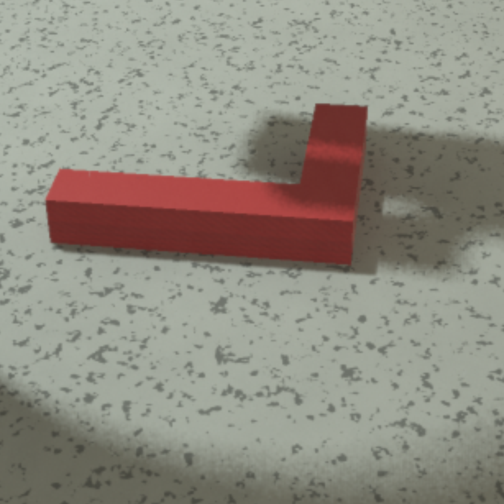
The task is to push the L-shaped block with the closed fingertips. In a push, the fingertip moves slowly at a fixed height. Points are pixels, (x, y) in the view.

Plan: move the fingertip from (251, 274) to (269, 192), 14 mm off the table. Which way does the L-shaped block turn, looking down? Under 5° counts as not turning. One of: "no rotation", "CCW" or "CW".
CCW

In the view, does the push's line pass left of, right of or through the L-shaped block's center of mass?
Right of it

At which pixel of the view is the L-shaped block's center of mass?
(249, 197)

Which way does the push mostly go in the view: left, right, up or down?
up
